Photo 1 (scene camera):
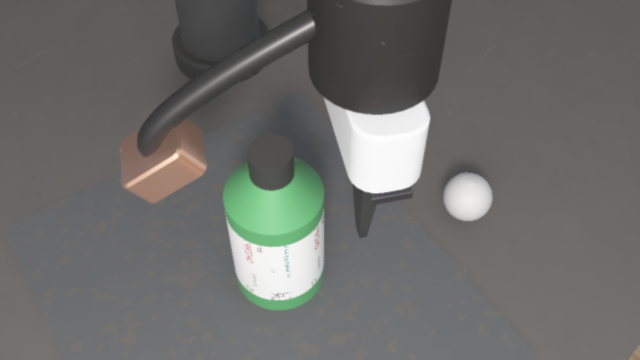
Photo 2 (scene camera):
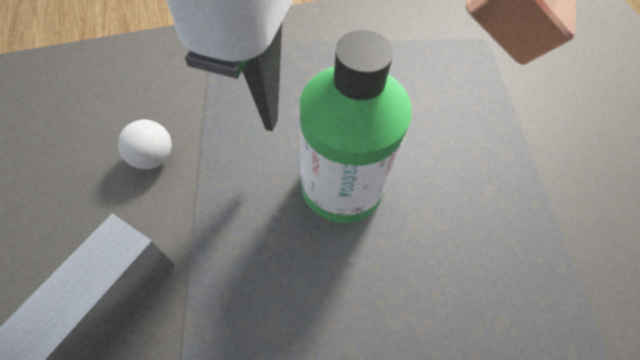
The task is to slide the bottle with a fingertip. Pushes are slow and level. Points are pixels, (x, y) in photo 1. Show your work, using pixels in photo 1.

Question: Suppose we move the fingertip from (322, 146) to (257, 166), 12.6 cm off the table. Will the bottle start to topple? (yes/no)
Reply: Center of mass: (276, 228)
The push is 12.6 cm up, and the edge of the base is 3.2 cm past the center of mass.
Tipping takes table friction over about 0.3, and most tables have more.
Answer: yes
